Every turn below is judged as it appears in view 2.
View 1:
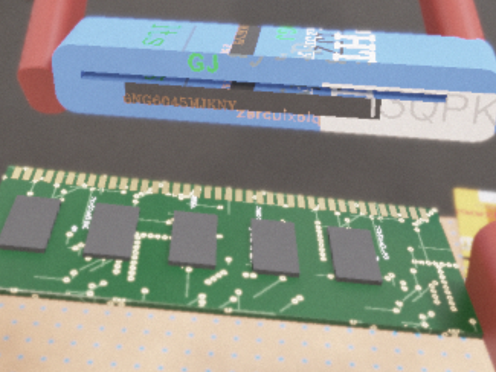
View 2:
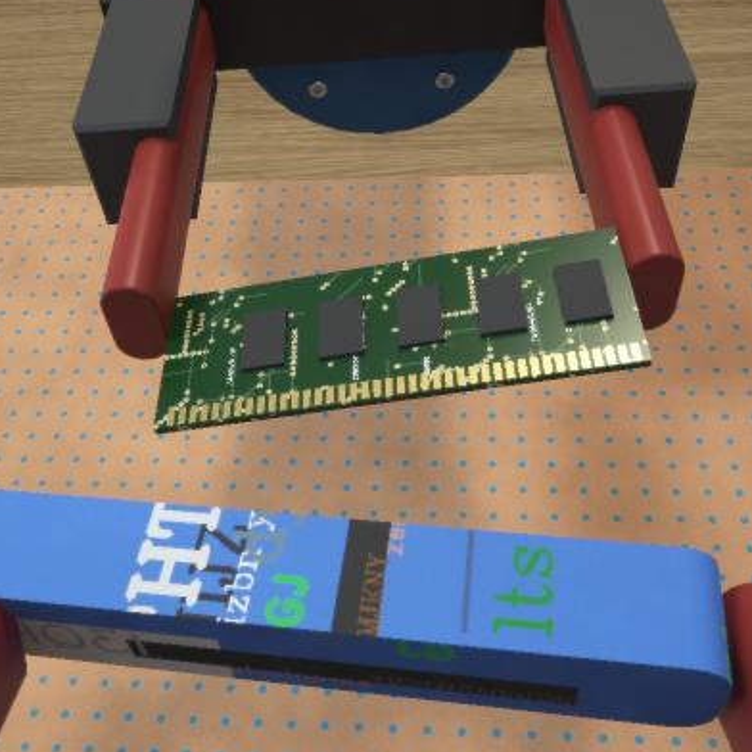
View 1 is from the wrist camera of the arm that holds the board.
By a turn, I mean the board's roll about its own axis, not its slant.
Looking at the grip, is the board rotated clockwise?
no
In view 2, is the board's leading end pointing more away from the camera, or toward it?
toward
